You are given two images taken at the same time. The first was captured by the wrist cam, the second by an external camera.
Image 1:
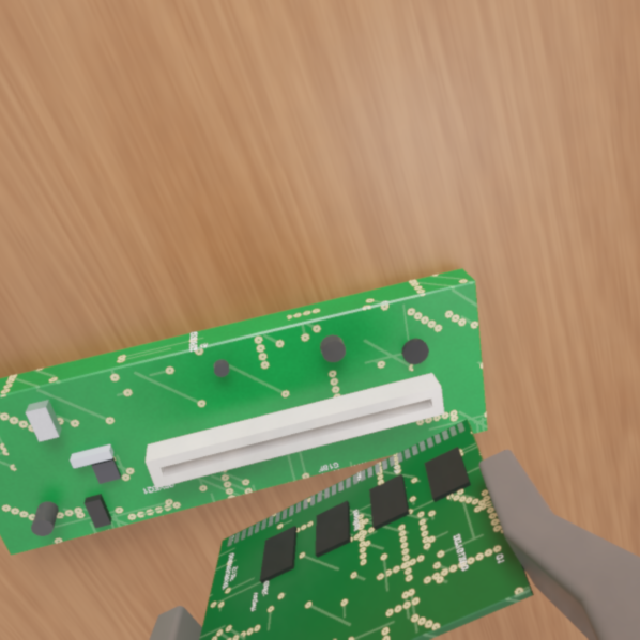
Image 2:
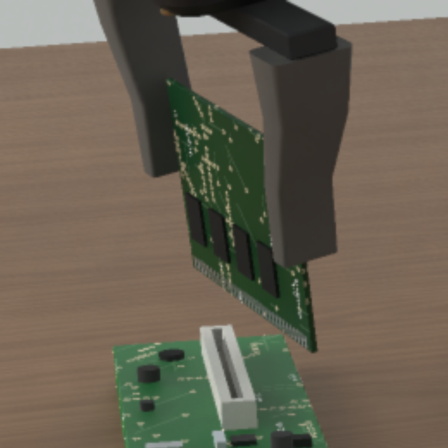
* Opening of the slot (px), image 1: (299,436)
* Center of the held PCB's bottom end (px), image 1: (341,483)
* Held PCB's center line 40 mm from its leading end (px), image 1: (343,614)
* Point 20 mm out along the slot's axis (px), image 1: (311,487)
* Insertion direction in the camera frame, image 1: [-0.18, -0.41, 0.89]
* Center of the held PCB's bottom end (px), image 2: (253,308)
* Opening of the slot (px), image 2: (226,361)
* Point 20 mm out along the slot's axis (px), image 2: (221,284)
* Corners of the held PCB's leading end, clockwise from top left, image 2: (195,269), (201,267), (315,350), (309,352)
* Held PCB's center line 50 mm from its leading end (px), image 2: (228,122)
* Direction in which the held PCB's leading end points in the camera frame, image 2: [0.08, 0.85, 0.52]
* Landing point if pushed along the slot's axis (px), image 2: (255,352)
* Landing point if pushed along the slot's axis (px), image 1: (332,455)
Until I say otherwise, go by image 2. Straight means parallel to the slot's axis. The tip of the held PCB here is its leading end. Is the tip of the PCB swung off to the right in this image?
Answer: Yes.
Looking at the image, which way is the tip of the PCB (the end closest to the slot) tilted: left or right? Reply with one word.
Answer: right
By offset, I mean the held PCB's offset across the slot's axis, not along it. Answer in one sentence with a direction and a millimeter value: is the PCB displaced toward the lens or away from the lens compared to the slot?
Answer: It is displaced 7.6 mm away from the lens.
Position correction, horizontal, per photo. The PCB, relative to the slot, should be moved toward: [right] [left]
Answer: Left
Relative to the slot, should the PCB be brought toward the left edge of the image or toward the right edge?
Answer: It should be brought toward the left edge.
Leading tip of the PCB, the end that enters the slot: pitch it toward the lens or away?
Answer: Toward the lens
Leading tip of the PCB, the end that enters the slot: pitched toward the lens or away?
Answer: Away
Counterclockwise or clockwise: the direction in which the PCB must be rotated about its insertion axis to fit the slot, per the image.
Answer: clockwise
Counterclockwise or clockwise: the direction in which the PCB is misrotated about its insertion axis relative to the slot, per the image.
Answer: counterclockwise
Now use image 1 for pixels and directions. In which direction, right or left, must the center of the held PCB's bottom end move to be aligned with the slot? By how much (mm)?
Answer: Left, 6.9 mm
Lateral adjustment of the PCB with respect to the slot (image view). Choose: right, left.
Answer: Left
